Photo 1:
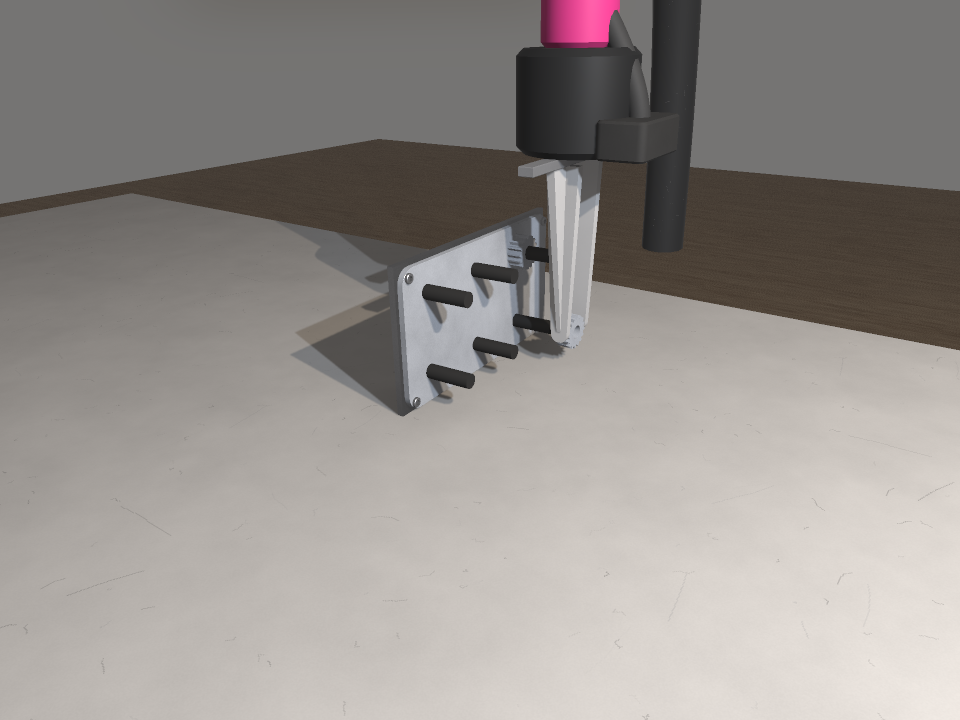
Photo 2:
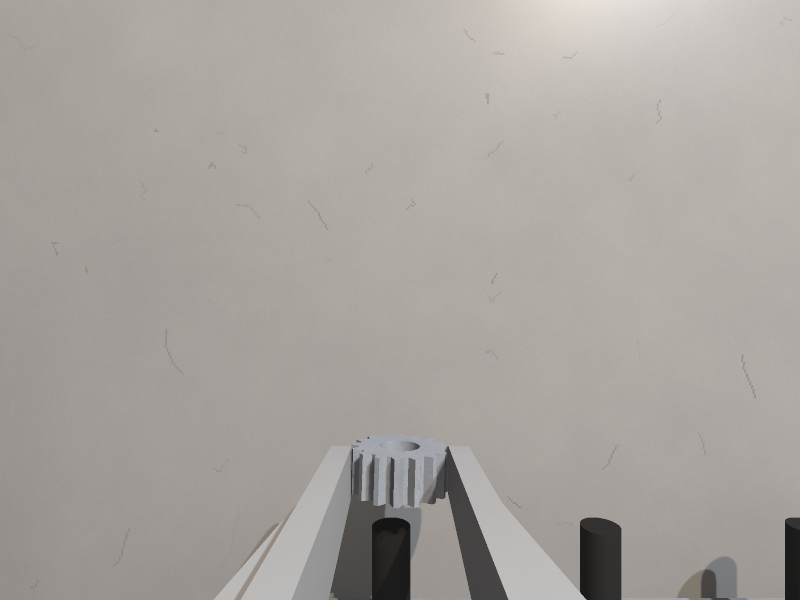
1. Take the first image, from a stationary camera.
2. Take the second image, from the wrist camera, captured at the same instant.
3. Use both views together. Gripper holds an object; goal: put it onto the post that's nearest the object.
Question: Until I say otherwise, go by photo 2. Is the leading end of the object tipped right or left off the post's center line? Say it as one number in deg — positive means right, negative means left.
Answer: -1.7
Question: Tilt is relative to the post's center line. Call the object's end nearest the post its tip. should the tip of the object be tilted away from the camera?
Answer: yes
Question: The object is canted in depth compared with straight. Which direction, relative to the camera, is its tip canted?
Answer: Toward the camera
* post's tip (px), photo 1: (552, 327)
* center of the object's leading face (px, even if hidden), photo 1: (563, 328)
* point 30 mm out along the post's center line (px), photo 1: (589, 335)
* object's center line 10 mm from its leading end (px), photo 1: (575, 332)
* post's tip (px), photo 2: (391, 526)
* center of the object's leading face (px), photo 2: (398, 488)
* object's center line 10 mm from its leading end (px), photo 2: (399, 448)
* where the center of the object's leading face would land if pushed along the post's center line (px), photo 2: (398, 529)
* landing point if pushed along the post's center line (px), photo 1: (550, 326)
